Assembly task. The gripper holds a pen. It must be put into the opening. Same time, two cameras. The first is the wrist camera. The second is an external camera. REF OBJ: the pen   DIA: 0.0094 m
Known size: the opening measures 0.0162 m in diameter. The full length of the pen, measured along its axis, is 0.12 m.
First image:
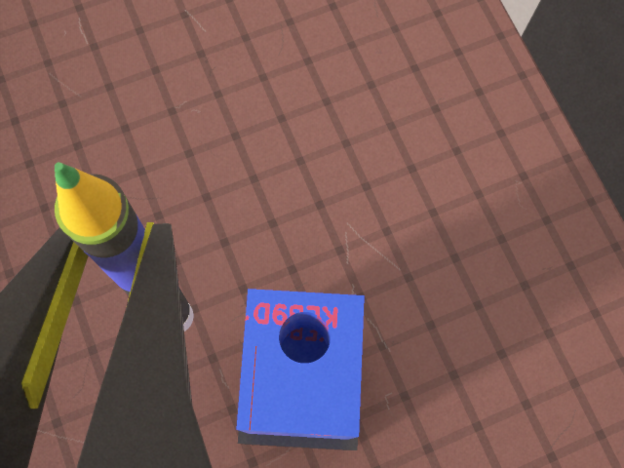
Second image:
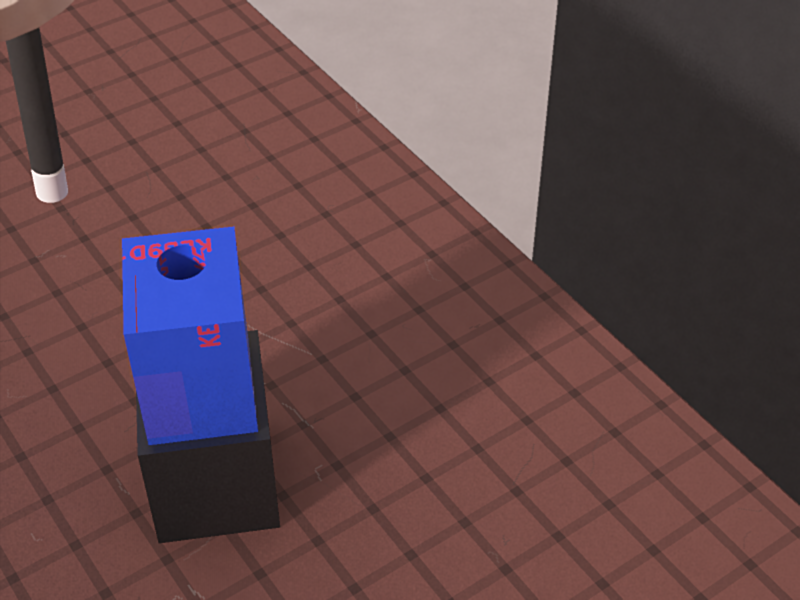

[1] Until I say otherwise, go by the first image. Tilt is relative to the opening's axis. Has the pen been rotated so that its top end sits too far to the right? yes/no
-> yes
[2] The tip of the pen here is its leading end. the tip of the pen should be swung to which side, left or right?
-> right
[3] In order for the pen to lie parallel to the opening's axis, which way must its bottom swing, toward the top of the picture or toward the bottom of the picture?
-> down
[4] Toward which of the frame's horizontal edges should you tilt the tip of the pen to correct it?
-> Toward the bottom edge
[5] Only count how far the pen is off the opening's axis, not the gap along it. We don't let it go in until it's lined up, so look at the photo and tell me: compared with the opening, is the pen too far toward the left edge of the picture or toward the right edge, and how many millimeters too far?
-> Toward the left edge, 34.6 mm
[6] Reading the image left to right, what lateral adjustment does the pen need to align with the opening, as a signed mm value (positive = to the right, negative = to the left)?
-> +34.6 mm
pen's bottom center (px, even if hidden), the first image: (176, 316)
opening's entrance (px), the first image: (304, 337)
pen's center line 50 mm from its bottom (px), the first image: (148, 282)
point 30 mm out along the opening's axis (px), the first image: (305, 321)
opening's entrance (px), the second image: (181, 262)
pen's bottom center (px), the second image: (52, 194)
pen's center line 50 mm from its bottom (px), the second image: (27, 60)
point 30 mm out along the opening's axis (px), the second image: (169, 193)
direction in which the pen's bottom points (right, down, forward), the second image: [-0.05, 0.68, 0.73]
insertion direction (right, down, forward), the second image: [0.00, 0.69, 0.72]
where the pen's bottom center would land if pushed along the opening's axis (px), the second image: (73, 277)
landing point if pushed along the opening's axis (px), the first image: (194, 336)
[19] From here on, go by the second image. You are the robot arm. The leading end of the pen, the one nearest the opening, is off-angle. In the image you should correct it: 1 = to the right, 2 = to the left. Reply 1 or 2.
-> 1
